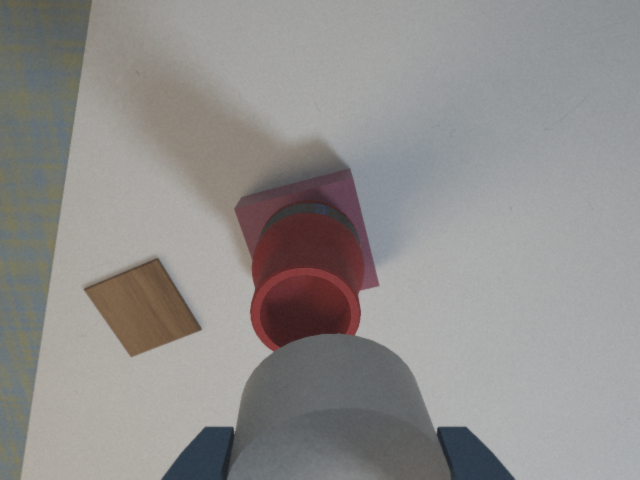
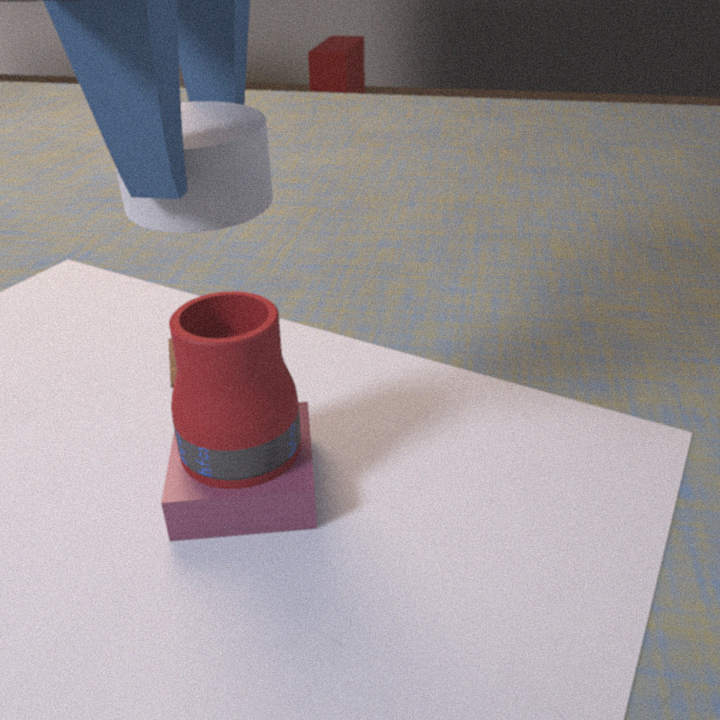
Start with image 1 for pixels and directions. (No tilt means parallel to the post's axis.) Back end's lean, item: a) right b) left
a

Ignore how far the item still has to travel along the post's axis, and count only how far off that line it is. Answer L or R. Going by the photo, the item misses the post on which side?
R

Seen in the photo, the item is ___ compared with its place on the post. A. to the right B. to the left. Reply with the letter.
A

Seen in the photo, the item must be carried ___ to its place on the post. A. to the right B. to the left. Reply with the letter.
B
